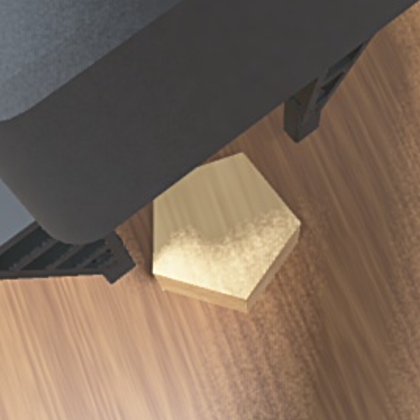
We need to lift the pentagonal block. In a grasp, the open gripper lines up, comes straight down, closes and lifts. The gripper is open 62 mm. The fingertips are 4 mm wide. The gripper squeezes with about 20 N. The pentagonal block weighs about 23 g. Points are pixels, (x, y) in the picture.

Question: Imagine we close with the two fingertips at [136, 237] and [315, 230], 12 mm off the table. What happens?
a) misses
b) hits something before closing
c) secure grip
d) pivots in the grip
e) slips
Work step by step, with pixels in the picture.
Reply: Way in: clear.
The fingers overlap it by 10 mm from their tips.
Width at the pads: 48 mm
Once gripped, the pads press on it head-on.
Weight: about 23 g
Center of mass: [220, 234], 3 mm horizontally from the middle of where it's gripped
The pads can hold that.
Answer: c
